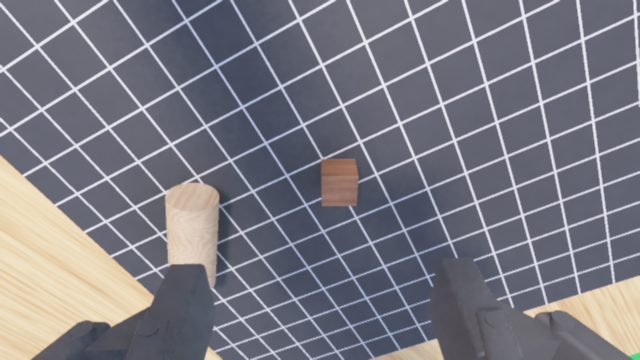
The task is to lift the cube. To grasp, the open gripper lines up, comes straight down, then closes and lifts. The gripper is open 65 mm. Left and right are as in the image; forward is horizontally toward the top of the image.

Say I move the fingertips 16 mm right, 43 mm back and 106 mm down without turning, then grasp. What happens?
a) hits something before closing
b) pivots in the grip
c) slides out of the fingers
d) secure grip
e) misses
d

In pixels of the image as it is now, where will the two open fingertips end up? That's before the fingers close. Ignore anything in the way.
(290, 204) and (397, 202)
